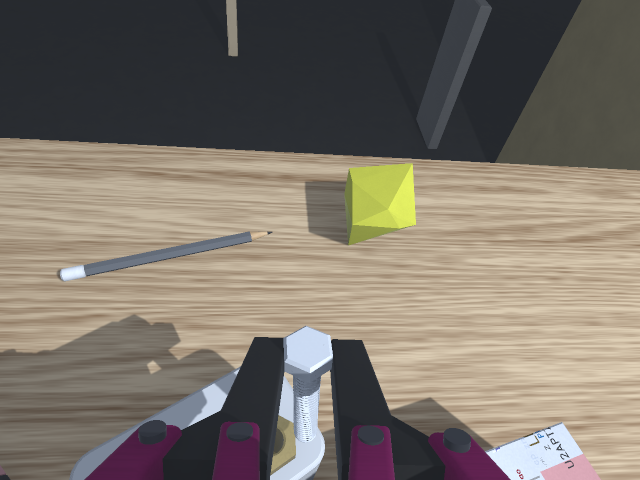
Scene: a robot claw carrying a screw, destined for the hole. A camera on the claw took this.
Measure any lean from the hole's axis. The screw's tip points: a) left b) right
b
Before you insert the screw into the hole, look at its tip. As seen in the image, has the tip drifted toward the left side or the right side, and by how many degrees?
The right side, 5 degrees
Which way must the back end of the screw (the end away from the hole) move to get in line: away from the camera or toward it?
Toward it
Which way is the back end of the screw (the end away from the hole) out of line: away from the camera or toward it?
Away from the camera
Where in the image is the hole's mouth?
[270, 439]
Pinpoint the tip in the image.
[305, 431]
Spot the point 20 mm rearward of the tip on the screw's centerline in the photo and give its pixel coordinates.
[306, 402]
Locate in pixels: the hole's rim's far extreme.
[273, 426]
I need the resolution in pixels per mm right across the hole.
2.8
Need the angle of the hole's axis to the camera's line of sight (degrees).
16
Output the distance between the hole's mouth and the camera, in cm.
16.6 cm
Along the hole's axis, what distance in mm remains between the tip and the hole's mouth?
10.9 mm
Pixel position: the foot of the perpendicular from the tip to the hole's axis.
[271, 429]
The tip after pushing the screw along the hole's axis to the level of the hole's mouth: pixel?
[302, 441]
